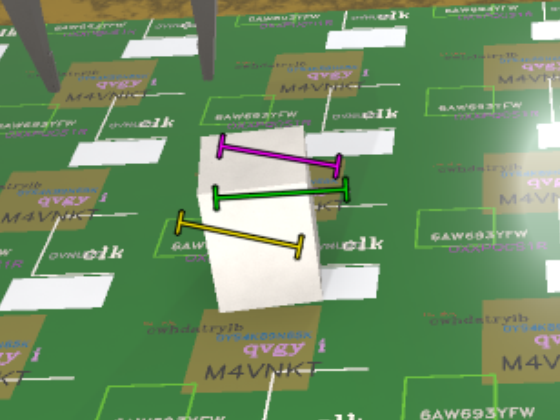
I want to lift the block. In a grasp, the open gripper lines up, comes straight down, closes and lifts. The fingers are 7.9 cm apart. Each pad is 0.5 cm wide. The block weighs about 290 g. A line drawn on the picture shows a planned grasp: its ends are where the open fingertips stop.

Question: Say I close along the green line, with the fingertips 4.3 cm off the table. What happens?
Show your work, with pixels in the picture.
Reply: Open fingertips: (215, 198) and (346, 189)
Way in: a finger hits the block at (204, 144).
Answer: A finger hits the block on the way in.
